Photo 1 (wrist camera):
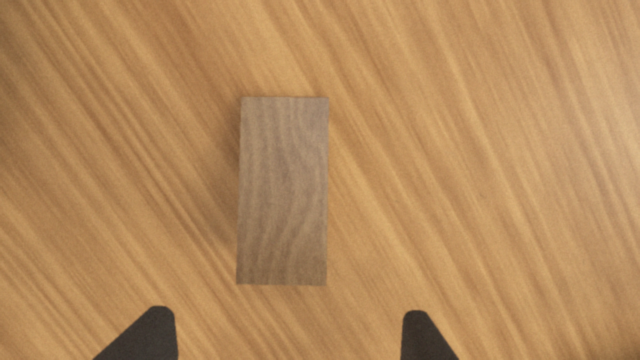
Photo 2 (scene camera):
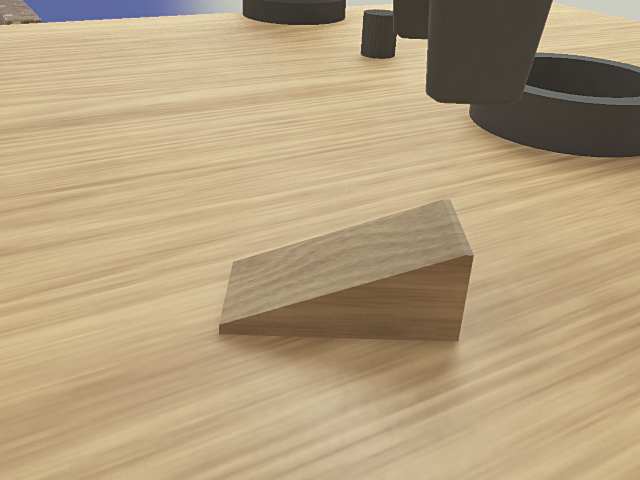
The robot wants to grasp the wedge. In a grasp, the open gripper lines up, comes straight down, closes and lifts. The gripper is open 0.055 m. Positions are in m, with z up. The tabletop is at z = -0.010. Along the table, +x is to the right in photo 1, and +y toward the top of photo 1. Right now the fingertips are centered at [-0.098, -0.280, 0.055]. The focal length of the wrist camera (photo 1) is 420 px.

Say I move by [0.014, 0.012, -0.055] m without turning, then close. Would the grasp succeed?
No
